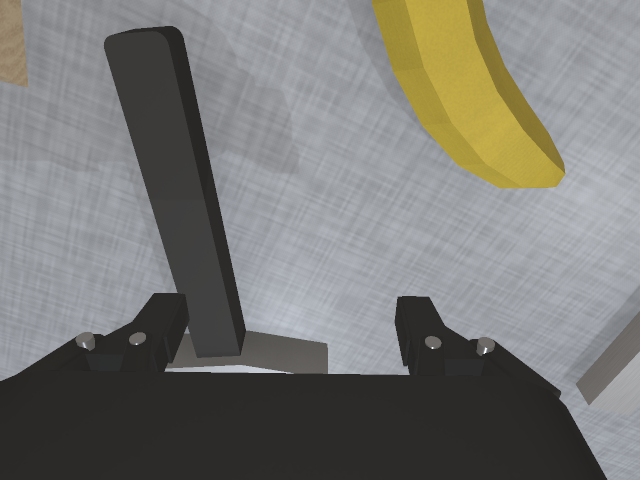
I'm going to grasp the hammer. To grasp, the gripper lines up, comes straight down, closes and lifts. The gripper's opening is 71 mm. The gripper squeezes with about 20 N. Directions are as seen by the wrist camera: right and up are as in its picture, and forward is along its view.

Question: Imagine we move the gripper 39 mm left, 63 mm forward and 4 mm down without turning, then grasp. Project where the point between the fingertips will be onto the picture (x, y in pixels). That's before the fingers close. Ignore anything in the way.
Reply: (218, 296)

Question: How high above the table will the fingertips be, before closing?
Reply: 10 mm

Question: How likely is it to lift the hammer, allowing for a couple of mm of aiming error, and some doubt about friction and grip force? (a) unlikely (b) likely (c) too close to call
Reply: b

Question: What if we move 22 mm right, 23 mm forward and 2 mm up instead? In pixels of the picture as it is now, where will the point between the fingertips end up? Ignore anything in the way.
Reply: (351, 294)

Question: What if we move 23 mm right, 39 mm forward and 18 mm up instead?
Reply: (352, 252)

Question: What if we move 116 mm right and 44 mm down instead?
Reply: (630, 436)

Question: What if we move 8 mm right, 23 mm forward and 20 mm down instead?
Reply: (316, 349)

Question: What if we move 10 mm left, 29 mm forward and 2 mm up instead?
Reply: (272, 292)

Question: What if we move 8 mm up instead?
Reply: (291, 284)

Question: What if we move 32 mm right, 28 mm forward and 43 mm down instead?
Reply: (376, 402)

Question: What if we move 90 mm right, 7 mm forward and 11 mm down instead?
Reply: (544, 335)
